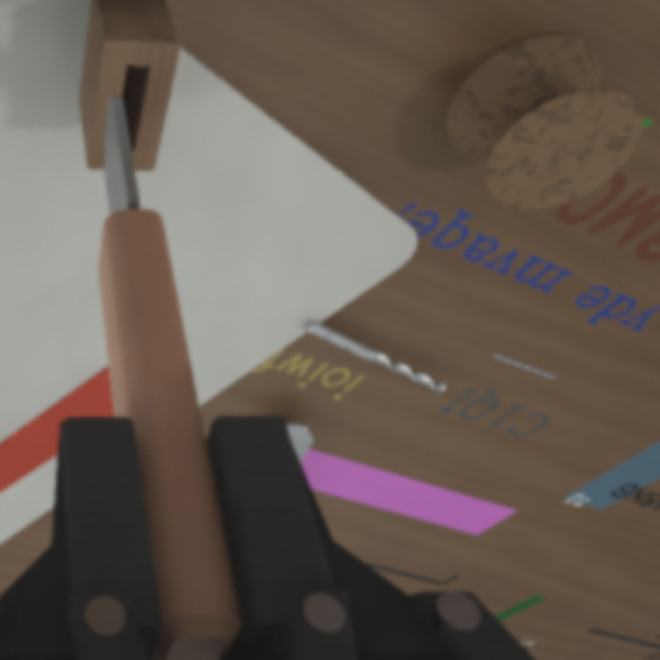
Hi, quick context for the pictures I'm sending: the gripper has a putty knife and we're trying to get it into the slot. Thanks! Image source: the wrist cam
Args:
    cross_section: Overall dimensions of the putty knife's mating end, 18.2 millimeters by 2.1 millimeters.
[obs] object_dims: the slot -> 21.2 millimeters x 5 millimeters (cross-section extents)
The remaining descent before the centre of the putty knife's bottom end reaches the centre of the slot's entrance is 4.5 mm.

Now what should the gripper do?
Tilt the putty knife's tail end 2° nearer to the camera, pivoting on its tip. Roll it 3° clockwise, as seen from its tail end. Shift the putty knife 5 mm to the right and 3 mm further from the camera. Then guide it straight in.
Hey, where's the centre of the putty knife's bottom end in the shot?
x=109, y=113
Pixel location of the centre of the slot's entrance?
x=131, y=110
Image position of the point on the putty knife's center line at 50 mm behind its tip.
x=135, y=283
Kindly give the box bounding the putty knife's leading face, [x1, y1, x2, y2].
[105, 97, 113, 128]
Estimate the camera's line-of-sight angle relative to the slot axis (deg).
33°
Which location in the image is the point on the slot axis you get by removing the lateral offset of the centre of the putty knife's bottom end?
x=133, y=121
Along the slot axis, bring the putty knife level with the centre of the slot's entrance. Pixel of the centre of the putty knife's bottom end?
x=107, y=102
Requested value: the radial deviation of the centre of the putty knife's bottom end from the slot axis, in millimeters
6 mm
